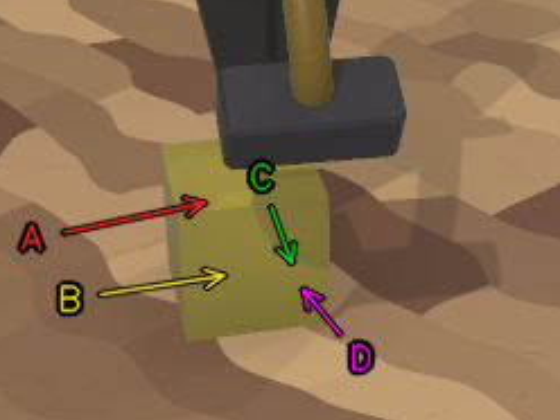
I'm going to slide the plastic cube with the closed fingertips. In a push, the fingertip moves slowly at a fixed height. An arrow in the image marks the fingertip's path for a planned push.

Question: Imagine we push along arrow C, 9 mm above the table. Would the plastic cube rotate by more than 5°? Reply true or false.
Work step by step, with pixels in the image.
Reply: The push goes from [271, 206] to [291, 262].
In the image, it goes mostly down.
The center of mass is at [244, 233]. Projected to the push's height, it's at [246, 272].
The push's line passes right of the center of mass.
Pushing down, right of the center of mass, turns it clockwise.
Answer: true
